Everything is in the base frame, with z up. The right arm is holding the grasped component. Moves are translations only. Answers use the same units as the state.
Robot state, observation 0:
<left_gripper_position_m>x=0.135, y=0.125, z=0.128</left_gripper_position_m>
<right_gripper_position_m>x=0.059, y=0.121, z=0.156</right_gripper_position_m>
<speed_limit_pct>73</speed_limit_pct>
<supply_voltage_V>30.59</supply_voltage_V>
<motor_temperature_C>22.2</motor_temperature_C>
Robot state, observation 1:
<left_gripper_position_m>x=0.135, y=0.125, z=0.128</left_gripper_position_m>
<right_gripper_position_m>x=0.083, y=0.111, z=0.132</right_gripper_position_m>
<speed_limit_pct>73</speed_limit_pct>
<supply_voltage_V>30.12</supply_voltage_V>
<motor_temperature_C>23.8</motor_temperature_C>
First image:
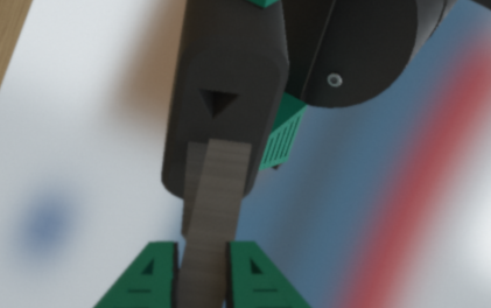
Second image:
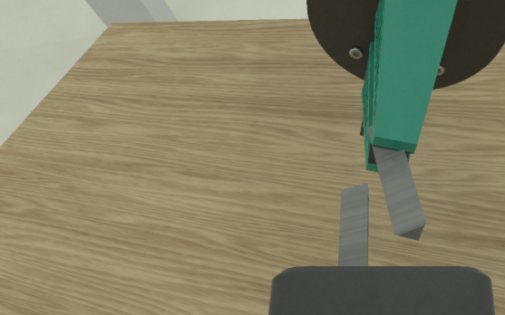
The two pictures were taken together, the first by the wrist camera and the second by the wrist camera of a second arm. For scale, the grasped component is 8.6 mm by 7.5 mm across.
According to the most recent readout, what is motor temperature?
23.8 C
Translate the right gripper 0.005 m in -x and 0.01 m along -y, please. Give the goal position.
x=0.078, y=0.101, z=0.132
